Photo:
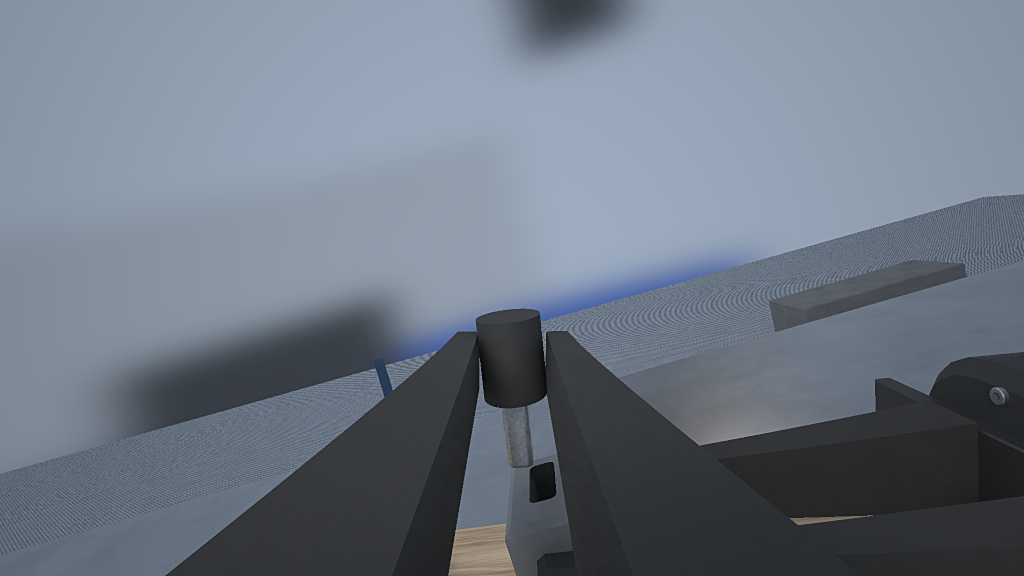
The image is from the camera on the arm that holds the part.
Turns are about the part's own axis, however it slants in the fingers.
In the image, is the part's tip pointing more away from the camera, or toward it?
away
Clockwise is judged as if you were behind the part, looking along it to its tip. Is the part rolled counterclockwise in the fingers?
no
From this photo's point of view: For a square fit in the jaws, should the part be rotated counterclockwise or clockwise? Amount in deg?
counterclockwise, 3°
